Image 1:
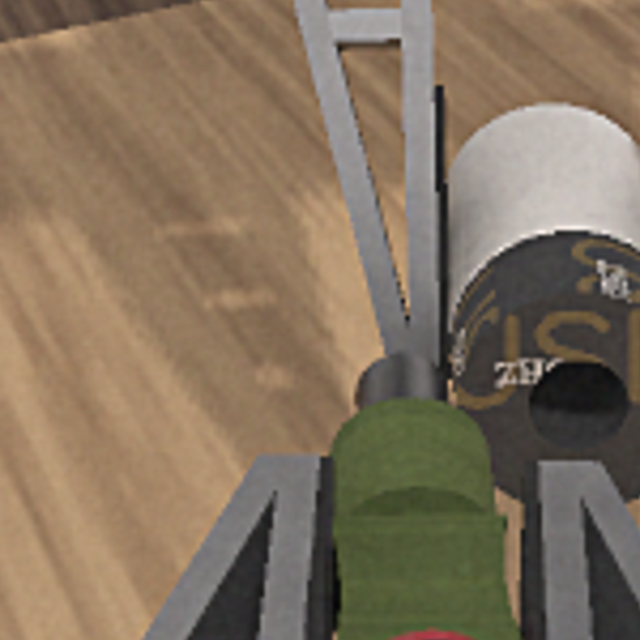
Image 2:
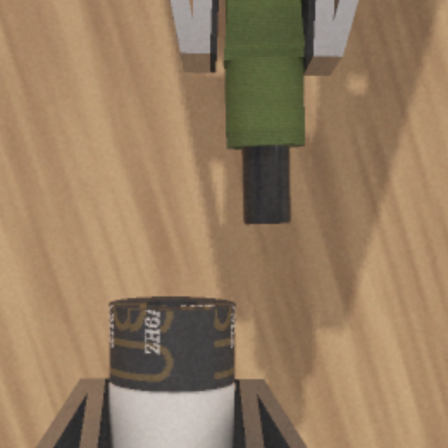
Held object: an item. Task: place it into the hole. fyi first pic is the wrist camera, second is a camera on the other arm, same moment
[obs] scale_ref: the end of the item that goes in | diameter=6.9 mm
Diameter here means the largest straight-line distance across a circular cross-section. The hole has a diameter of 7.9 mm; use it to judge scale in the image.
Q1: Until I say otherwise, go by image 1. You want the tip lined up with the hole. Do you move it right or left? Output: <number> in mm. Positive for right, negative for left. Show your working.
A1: Tip at (402, 392), hole at (578, 405)
Gap along the axis ≈ 12.6 mm
Pushed straight in, it lands at (400, 319)
Its miss has a component of 170.0 px left
Scale that way ≈ 12.89 px/mm
Offset = 170.0 / 12.89 = 13.2 mm
So: 13.2
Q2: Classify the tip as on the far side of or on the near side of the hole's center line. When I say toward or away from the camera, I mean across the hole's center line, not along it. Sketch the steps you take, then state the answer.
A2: Image 1: tip at (402, 392), hole at (578, 405)
Image 2: tip at (267, 223), hole at (172, 303)
Let g be the gap along the axis, d the offset away from image 1's camera, and s the offset to the right in image 1
s ≈ -13.2 mm
In image 1 it looks -2.8 mm out along the axis: 0.46 g + 0.89 d + 0.06 s = -2.8
In image 2 it looks 11.6 mm out along the axis: 0.99 g + 0.11 d - 0.01 s = 11.6
Solving: g = 12.6 mm, d = -8.7 mm
So: near side
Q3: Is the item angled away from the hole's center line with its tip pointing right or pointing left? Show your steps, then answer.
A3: Tip at (402, 392)
30 mm back along its center line: (422, 618)
If it were straight, that would be at (406, 606)
The difference has a component of 14.7 px right
At about 15.84 px/mm, that's 14.7 / 15.84 = 0.9 mm
Its rear end leans asin(0.9 / 30) = 2° that way, so its tip points left
So: left
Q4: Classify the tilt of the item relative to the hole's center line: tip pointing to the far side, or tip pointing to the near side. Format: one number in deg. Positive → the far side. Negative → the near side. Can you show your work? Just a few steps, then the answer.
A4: Tip at (402, 392)
30 mm back along its center line: (422, 618)
If it were straight, that would be at (406, 606)
The difference has a component of 14.1 px to the far side
At about 13.63 px/mm, that's 14.1 / 13.63 = 1.0 mm
Its rear end leans asin(1.0 / 30) = 2° that way, so its tip points to the near side
So: -2
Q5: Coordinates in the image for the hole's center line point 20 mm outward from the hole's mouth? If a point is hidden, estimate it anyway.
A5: (597, 531)
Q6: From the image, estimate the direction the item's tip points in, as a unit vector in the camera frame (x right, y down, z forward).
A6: [-0.04, -0.46, 0.89]
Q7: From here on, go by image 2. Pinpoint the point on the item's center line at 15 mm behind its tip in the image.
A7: (265, 118)
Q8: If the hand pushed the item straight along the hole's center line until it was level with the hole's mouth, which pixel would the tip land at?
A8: (266, 309)
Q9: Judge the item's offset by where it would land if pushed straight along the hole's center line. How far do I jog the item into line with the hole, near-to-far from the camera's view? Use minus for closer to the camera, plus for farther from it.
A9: +7.2 mm
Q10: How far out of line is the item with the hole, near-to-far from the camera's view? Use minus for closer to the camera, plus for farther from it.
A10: -7.2 mm
